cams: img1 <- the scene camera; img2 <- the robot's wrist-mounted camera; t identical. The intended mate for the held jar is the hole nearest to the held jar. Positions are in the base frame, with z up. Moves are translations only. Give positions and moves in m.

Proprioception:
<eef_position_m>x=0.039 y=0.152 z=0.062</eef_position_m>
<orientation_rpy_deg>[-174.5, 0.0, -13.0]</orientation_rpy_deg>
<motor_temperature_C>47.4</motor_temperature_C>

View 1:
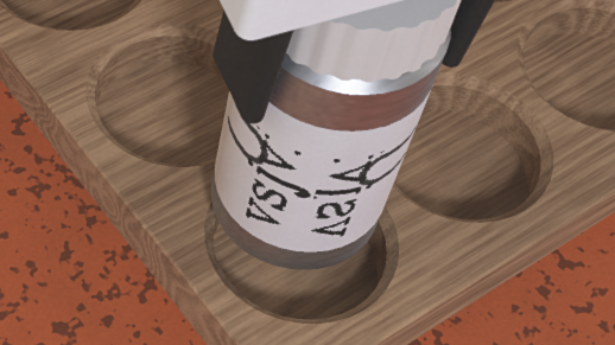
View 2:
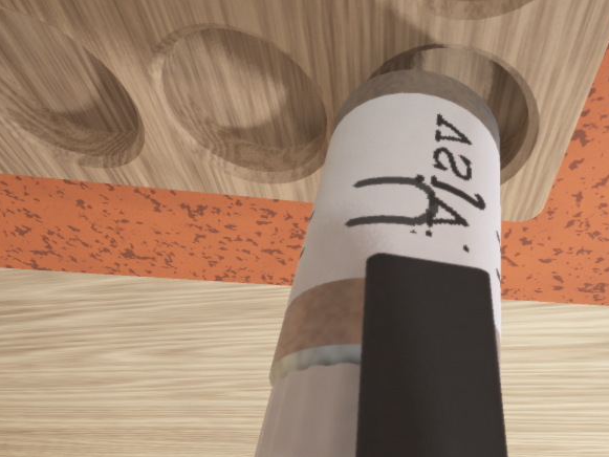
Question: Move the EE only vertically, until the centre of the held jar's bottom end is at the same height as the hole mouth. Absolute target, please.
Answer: x=0.039 y=0.152 z=0.058
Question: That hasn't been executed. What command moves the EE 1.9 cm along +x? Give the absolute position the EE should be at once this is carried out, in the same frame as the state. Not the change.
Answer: x=0.058 y=0.152 z=0.062
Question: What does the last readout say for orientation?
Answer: [-174.5, 0.0, -13.0]
